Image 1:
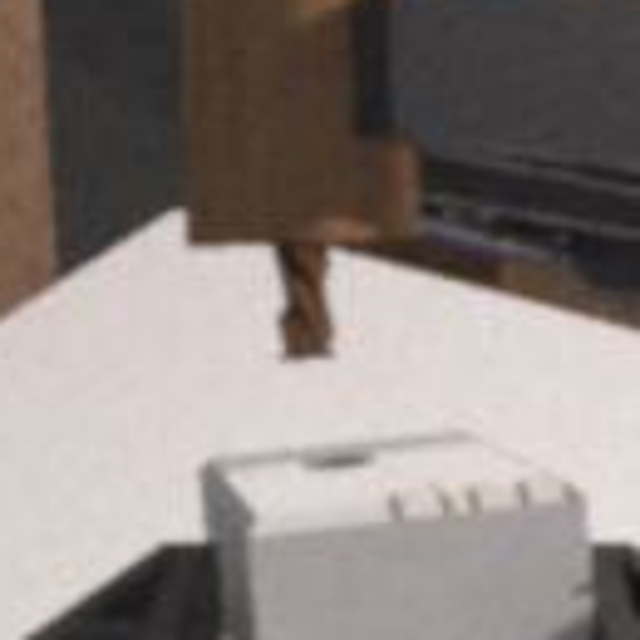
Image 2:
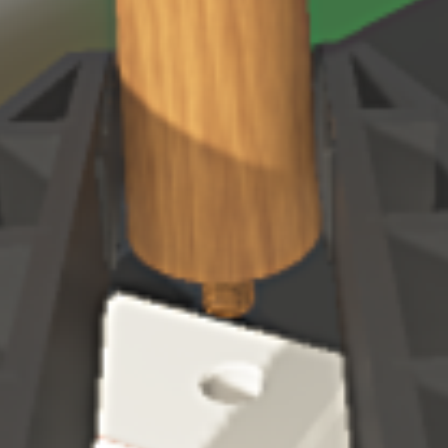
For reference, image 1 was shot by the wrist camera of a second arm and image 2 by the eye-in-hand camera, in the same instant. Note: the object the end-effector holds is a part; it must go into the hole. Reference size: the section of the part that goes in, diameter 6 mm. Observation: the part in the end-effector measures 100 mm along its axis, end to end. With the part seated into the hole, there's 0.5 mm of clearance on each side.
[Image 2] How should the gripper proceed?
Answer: Swing the part's back end 3° away from the camera, pivoting on its tip. Move the part 2.0 mm towards the camera. Then push it straight in.
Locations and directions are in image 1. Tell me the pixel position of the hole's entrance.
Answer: [333, 463]
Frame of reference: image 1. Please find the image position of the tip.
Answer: [307, 358]
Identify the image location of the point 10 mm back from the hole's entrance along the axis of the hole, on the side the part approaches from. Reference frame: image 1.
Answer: [324, 357]
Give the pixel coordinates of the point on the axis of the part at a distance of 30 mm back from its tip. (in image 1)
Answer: [293, 35]
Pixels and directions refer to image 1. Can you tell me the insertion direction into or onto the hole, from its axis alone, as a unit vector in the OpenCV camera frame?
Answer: [0.07, 0.96, 0.26]
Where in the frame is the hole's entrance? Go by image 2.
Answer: [232, 383]
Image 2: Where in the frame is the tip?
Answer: [228, 302]
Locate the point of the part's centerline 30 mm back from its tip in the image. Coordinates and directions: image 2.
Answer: [215, 71]
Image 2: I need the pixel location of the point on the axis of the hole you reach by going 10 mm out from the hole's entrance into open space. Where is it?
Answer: [227, 312]
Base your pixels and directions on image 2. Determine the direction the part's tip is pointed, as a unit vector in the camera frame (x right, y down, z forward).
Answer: [0.01, 0.88, 0.48]
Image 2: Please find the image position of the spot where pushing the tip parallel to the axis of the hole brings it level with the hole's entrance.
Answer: [233, 373]
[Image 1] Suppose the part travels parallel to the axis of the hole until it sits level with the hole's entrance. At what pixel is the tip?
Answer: [316, 466]
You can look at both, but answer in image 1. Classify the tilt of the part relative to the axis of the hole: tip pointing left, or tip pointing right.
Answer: left
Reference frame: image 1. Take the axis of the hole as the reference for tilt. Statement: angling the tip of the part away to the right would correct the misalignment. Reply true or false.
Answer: true
